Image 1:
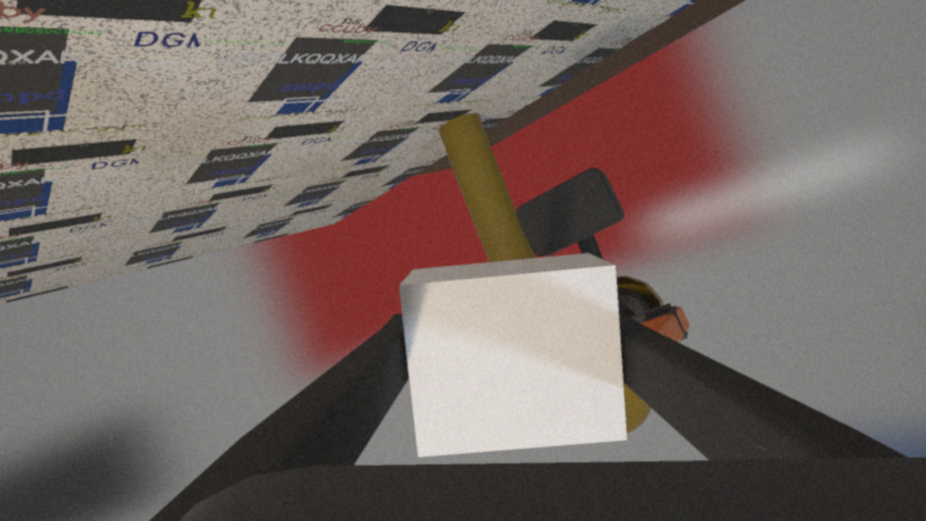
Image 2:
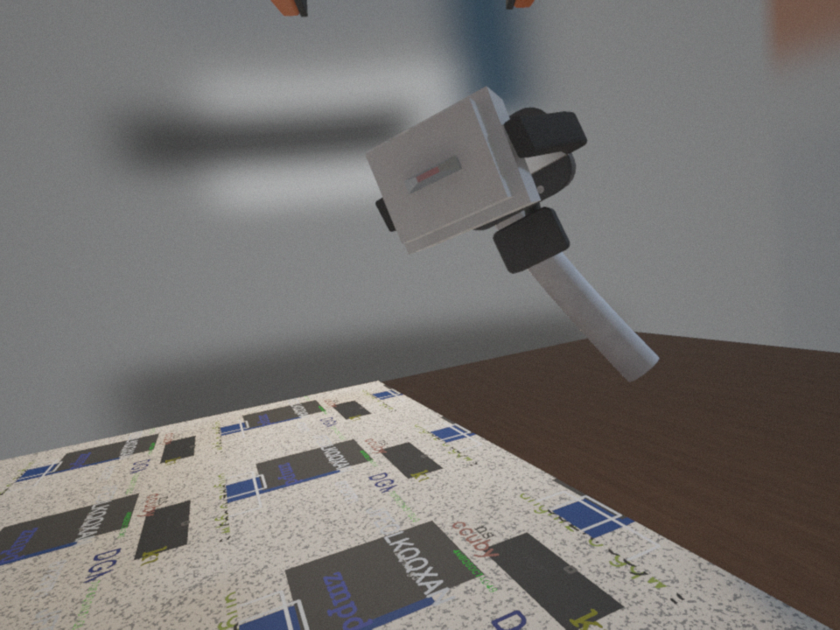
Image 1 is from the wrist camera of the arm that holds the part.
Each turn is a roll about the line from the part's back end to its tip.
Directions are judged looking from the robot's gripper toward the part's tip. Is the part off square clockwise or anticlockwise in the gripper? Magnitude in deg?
anticlockwise, 5 degrees

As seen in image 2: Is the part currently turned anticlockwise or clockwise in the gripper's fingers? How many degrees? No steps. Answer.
clockwise, 5 degrees

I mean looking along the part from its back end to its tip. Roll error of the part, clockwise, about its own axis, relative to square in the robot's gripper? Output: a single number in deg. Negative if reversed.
-5

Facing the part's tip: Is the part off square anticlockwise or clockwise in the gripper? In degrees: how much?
clockwise, 5 degrees

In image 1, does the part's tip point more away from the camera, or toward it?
away
